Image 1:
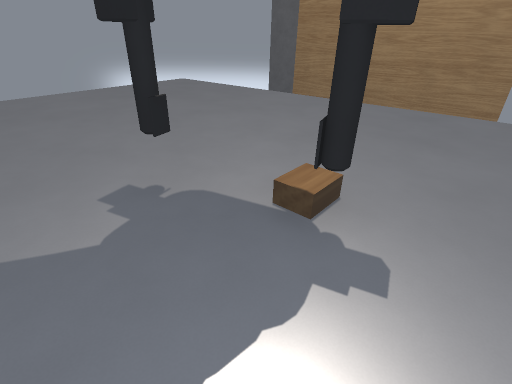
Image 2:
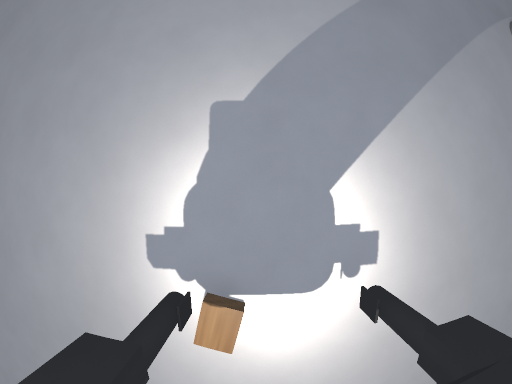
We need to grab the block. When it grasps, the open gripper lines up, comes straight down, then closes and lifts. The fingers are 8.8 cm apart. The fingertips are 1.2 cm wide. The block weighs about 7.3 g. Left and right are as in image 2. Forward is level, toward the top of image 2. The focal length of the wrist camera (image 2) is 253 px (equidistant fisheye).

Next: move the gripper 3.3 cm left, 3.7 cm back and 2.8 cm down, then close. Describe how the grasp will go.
It's held firmly, and lifts cleanly.

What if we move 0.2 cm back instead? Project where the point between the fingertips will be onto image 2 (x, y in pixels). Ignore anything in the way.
(277, 306)

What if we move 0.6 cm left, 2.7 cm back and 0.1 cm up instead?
(265, 348)

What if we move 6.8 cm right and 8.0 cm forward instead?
(400, 147)

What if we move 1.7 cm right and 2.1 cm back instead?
(308, 336)
